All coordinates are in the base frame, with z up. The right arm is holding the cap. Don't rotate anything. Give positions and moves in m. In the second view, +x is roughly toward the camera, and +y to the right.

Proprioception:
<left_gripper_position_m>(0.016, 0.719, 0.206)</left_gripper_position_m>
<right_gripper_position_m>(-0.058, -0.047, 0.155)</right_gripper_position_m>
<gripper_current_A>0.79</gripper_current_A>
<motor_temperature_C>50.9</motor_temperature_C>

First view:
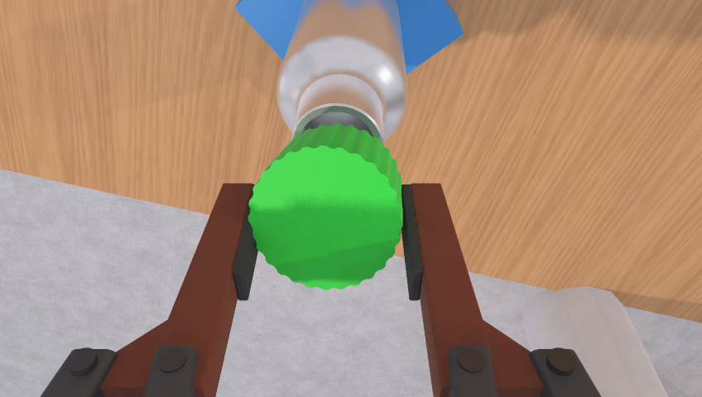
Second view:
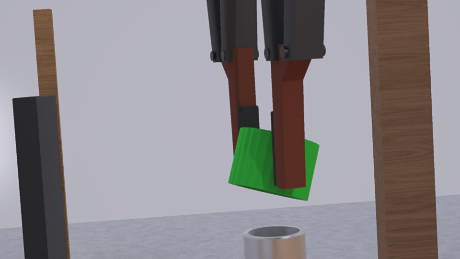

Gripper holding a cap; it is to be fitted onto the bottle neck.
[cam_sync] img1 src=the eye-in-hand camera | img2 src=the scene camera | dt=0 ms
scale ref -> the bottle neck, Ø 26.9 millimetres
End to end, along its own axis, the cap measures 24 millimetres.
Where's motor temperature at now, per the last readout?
50.9 C
